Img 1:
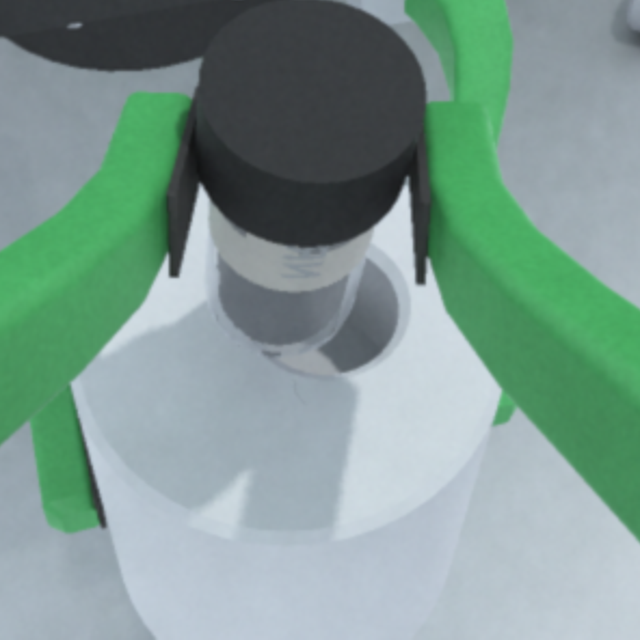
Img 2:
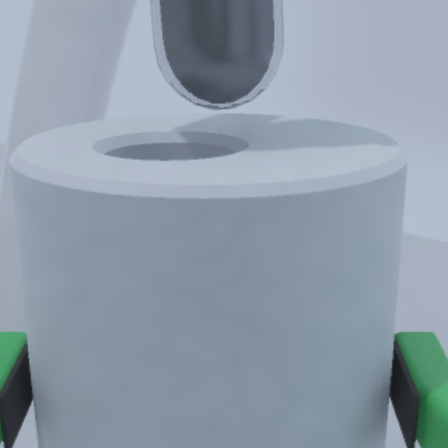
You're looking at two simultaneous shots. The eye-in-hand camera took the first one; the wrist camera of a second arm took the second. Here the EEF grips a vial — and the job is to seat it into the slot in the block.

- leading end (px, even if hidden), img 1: (275, 314)
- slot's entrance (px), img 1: (325, 302)
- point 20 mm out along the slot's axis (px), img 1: (330, 217)
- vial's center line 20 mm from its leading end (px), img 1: (288, 234)
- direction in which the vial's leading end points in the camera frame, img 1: [-0.12, 0.57, 0.81]
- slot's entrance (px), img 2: (170, 144)
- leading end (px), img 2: (223, 108)
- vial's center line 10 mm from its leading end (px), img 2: (218, 33)
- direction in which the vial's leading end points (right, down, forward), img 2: [0.06, 0.94, 0.32]
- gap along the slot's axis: 4.6 mm
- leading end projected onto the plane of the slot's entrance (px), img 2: (223, 141)
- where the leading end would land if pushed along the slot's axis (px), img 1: (275, 332)
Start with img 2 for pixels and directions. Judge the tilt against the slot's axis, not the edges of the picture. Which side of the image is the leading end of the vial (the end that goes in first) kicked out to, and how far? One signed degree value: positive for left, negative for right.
-3°
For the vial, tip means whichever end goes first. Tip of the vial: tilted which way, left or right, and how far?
3° to the right
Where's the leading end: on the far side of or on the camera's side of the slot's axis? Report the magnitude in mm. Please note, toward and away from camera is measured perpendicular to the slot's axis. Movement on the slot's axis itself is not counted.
2.2 mm to the far side
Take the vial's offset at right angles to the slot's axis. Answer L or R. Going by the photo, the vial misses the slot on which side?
R
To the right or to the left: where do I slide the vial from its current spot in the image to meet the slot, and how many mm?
To the left, 7.5 mm
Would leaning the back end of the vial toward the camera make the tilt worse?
No
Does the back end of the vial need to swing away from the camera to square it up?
No
